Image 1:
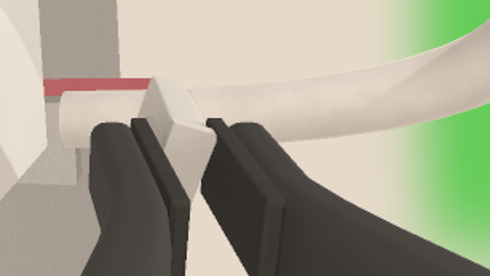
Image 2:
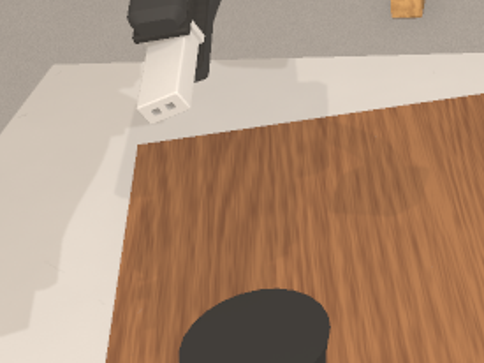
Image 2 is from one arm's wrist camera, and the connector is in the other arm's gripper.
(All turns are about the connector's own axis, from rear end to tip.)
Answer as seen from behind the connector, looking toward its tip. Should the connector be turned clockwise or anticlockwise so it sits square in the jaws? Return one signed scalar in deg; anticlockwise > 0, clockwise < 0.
15
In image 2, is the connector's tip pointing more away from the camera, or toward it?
toward
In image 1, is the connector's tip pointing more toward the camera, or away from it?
away
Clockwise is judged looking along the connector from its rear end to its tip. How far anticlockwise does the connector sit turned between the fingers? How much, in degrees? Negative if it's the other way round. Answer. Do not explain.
-15
